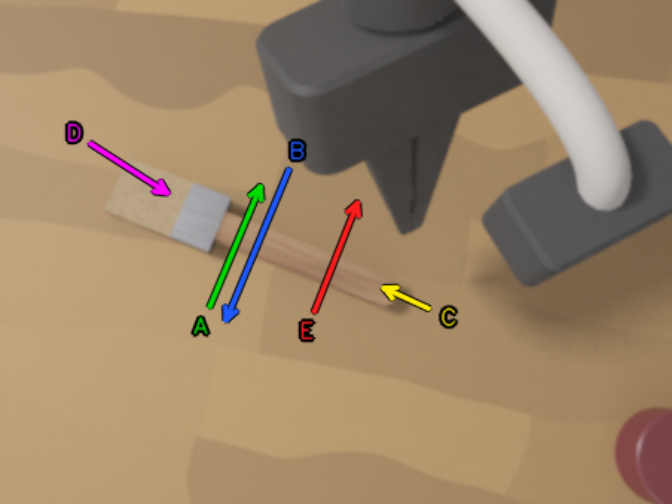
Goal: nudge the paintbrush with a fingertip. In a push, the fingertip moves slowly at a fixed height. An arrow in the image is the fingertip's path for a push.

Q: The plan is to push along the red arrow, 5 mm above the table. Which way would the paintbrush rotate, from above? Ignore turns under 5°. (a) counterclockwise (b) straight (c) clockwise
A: a

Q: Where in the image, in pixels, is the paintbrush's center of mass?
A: (231, 231)

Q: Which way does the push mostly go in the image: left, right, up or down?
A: up
